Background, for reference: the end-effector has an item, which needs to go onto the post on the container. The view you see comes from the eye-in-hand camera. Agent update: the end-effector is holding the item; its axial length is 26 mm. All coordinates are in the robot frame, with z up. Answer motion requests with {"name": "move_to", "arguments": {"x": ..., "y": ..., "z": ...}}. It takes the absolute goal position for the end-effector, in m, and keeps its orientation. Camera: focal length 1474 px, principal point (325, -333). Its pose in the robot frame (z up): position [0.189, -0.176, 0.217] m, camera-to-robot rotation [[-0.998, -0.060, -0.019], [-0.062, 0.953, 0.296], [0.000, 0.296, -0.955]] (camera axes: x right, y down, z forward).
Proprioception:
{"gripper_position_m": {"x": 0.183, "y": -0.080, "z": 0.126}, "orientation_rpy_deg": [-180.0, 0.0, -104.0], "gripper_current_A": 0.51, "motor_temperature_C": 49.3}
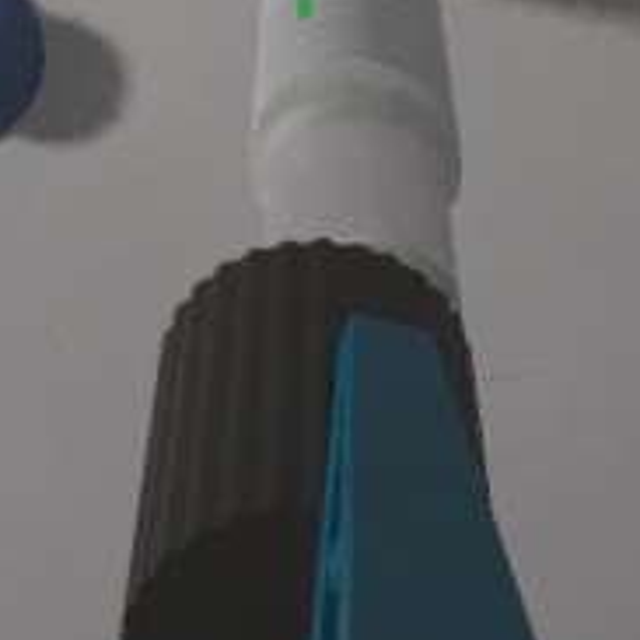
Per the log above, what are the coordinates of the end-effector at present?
{"x": 0.183, "y": -0.080, "z": 0.126}
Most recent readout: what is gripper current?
0.51 A
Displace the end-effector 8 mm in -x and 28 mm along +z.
{"name": "move_to", "arguments": {"x": 0.175, "y": -0.080, "z": 0.154}}
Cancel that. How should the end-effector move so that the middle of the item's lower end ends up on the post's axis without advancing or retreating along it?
{"name": "move_to", "arguments": {"x": 0.178, "y": -0.070, "z": 0.126}}
